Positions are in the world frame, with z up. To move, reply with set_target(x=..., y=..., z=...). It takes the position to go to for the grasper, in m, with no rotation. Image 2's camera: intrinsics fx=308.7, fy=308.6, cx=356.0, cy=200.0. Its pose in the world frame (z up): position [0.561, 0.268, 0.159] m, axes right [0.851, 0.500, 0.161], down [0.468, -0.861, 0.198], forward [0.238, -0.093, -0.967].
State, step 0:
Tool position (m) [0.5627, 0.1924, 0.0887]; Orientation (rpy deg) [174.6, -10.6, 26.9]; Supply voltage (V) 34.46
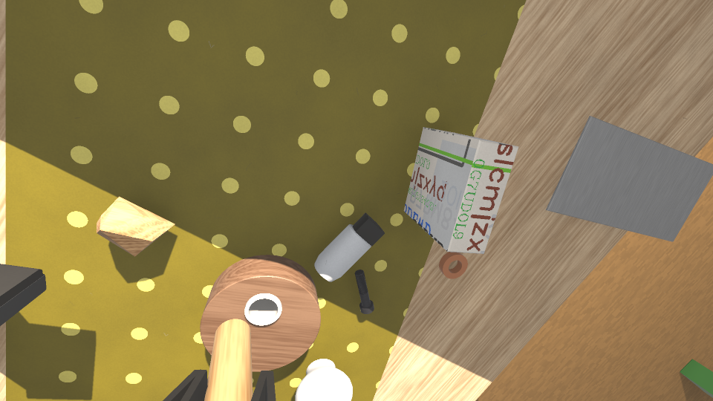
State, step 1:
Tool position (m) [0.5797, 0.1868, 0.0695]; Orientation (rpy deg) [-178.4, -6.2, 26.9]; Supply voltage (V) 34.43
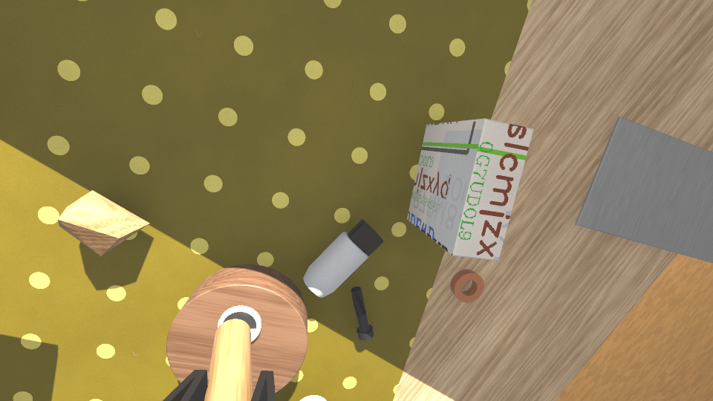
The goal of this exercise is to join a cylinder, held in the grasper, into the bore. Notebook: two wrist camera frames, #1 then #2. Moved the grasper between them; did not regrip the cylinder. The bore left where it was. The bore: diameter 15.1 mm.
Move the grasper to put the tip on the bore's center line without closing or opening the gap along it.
set_target(x=0.5819, y=0.1846, z=0.0695)

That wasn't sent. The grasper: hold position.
set_target(x=0.5797, y=0.1868, z=0.0695)
